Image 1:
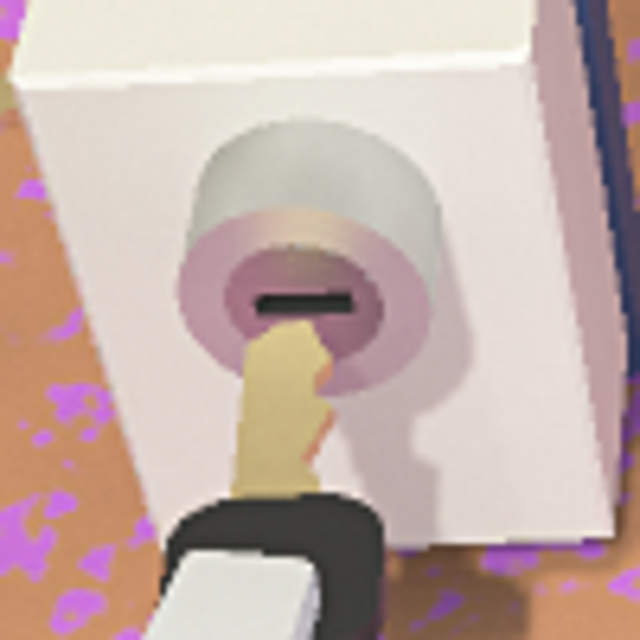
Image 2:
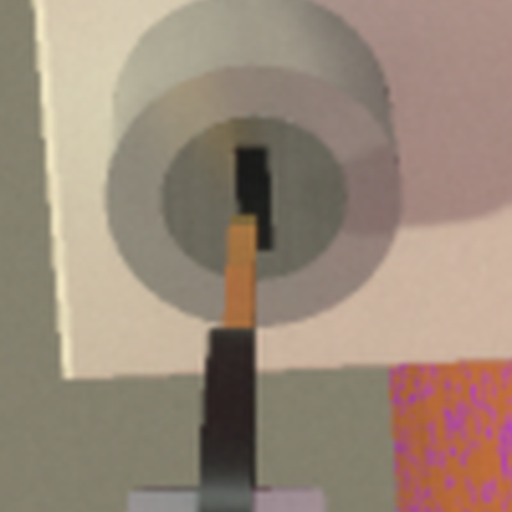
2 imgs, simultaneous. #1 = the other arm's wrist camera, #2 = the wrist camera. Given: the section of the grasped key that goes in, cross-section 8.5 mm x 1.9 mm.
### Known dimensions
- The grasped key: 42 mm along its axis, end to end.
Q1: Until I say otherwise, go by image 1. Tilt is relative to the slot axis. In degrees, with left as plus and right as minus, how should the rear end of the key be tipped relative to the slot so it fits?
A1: +2.9°
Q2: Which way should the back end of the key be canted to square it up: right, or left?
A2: It should be canted left.
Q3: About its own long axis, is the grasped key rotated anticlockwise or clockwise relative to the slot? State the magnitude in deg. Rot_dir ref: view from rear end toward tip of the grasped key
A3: 2.6 deg clockwise
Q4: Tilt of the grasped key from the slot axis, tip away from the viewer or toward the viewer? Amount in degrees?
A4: 3.3 deg away
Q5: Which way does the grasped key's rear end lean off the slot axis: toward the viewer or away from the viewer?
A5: toward
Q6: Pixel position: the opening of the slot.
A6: (304, 304)
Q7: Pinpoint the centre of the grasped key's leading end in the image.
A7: (297, 329)
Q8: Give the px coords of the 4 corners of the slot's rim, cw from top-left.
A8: (251, 296), (351, 291), (356, 313), (257, 317)
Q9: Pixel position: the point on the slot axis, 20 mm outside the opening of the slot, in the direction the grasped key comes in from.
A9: (278, 458)
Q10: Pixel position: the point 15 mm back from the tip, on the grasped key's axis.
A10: (287, 440)
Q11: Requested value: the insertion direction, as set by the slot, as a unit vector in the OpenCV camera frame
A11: [0.02, -0.75, 0.66]
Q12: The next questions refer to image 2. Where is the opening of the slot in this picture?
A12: (254, 199)
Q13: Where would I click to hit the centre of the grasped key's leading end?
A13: (244, 231)
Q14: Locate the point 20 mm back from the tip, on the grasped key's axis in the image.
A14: (236, 387)
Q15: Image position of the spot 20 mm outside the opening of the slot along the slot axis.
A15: (259, 363)
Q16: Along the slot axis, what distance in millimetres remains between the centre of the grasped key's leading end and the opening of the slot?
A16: 4.3 mm
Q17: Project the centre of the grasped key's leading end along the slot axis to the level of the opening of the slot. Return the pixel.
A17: (243, 199)
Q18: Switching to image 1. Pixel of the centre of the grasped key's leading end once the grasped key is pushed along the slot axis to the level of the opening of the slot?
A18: (302, 298)
